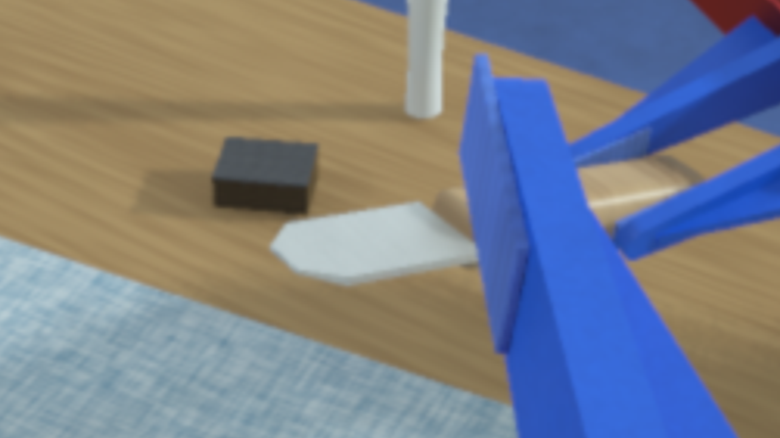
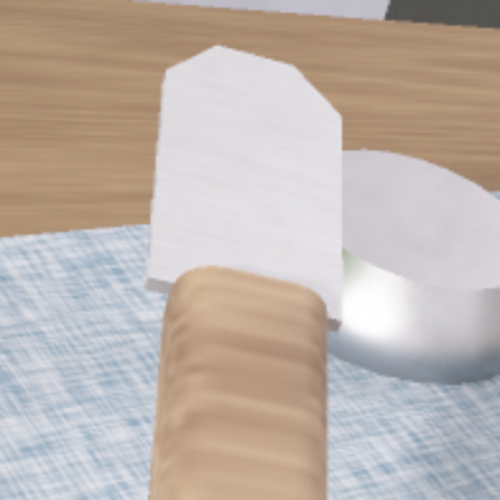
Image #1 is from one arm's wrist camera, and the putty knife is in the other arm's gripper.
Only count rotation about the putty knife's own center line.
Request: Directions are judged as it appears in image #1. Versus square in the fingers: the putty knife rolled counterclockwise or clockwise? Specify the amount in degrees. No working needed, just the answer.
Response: counterclockwise, 15°
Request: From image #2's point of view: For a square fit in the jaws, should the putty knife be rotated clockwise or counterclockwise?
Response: counterclockwise
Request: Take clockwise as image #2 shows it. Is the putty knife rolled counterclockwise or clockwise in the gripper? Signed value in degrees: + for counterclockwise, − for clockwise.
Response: -15
